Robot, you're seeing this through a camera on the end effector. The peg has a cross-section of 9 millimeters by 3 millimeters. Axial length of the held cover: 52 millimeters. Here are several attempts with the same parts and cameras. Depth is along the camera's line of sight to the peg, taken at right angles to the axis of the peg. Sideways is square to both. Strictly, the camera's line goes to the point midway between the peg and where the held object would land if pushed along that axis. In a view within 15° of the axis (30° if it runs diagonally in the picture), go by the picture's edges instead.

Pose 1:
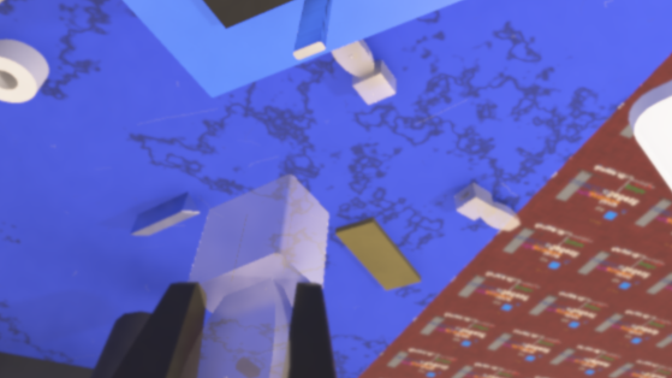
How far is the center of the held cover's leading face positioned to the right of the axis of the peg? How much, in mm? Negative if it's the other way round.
-1.9
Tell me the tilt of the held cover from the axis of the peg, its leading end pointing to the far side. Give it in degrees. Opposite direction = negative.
4
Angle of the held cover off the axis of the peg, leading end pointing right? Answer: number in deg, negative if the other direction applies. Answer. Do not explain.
0
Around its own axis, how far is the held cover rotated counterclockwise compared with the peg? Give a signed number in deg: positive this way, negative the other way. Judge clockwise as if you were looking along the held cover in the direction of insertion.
4
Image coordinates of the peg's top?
(309, 50)

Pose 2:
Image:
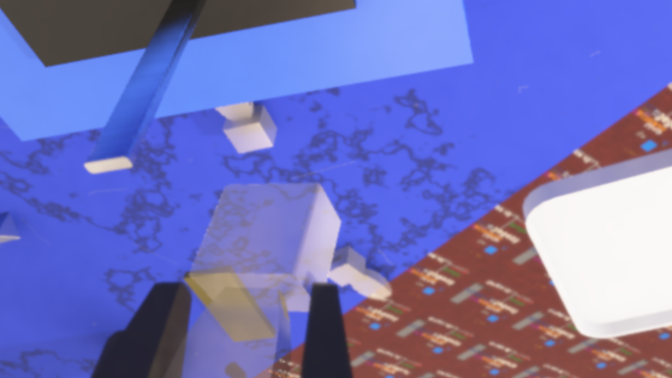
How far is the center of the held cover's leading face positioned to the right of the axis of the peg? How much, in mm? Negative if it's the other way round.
32.8
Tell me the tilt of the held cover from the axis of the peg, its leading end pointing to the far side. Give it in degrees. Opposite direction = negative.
-8
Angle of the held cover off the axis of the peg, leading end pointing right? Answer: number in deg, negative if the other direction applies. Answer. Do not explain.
6
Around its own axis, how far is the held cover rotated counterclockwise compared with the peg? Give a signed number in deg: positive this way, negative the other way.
1
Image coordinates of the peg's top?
(108, 165)

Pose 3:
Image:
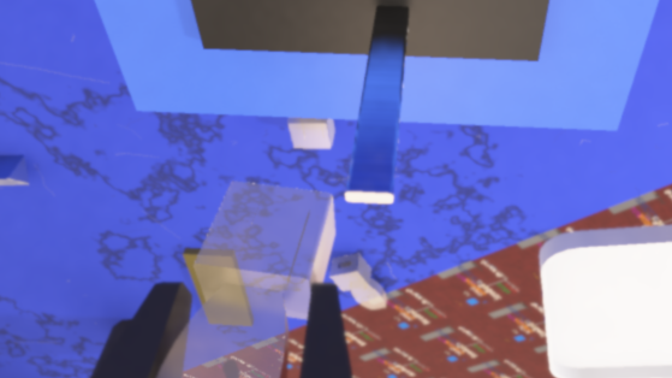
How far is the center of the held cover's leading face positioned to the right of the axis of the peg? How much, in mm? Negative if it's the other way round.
-15.3
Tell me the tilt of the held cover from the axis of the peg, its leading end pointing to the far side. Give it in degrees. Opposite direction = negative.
-1
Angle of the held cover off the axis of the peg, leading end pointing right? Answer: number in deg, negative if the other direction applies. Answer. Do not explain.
4
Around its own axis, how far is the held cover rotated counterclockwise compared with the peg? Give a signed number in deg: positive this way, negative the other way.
-2
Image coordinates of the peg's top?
(369, 197)

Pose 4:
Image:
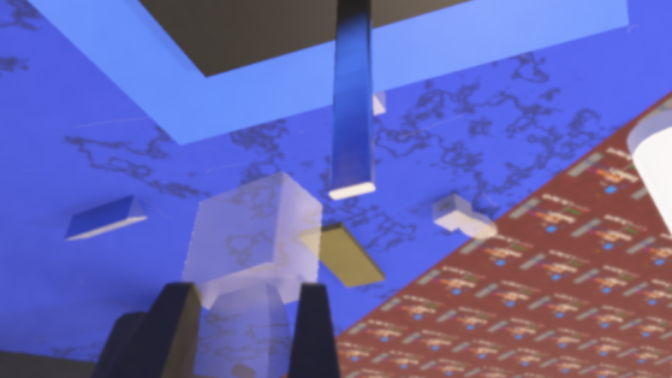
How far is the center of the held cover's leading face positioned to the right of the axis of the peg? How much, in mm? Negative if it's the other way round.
-16.9
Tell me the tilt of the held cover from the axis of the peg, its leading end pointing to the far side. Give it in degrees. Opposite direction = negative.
2
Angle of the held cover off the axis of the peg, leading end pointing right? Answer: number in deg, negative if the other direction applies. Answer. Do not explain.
1
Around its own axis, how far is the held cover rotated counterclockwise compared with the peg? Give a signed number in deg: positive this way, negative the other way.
9
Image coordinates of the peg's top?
(352, 191)

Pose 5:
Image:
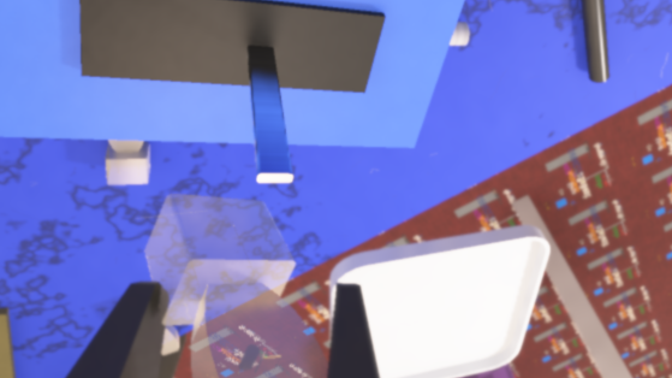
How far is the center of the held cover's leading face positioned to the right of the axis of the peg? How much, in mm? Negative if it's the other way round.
-15.1
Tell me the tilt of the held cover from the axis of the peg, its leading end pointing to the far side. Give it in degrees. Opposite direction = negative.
6
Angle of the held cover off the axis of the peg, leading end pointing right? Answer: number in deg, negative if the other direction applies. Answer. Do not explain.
-14
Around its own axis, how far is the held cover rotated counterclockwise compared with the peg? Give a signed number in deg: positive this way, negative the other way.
-16
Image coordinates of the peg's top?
(275, 178)

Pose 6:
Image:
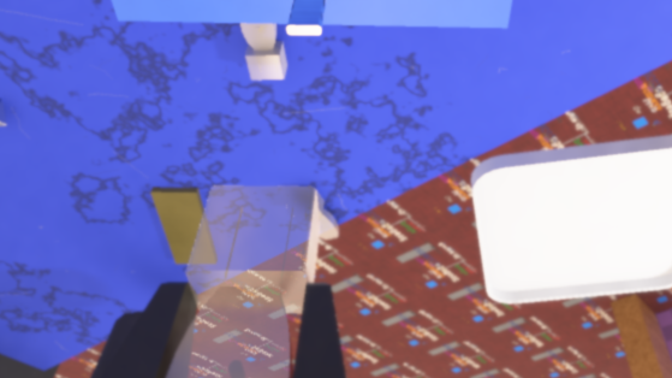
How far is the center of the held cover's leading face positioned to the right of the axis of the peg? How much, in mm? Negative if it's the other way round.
0.0
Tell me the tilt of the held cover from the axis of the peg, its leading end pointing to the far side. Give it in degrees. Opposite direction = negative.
0
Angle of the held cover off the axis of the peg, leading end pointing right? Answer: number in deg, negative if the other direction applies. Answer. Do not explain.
0
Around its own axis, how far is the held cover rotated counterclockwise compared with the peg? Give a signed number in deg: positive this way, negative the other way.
0
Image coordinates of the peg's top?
(303, 30)

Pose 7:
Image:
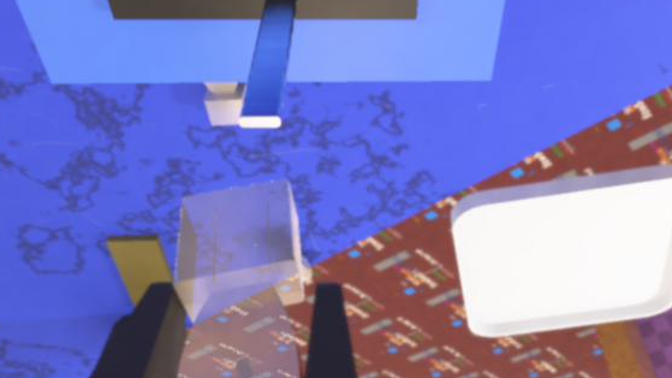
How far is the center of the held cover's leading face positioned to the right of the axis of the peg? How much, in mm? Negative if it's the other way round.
-0.3
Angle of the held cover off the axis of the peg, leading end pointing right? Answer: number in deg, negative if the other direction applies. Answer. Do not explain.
-8
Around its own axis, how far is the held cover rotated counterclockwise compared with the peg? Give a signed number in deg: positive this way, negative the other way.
4
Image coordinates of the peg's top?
(259, 122)

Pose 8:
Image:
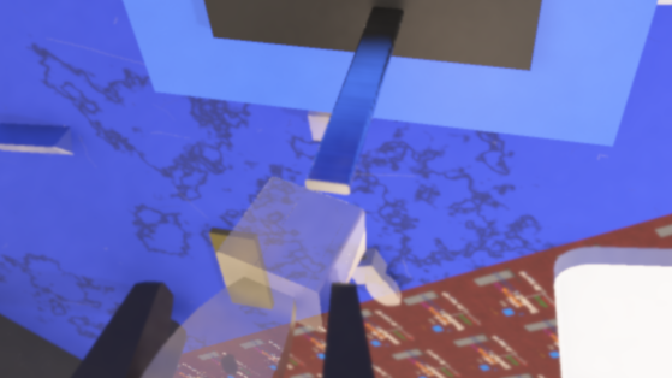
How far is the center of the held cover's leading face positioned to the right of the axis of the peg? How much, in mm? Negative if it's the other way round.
0.2
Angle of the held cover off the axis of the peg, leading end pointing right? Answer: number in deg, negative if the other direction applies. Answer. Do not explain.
12
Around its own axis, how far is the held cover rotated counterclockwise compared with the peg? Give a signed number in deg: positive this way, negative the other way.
-2
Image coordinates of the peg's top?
(327, 187)
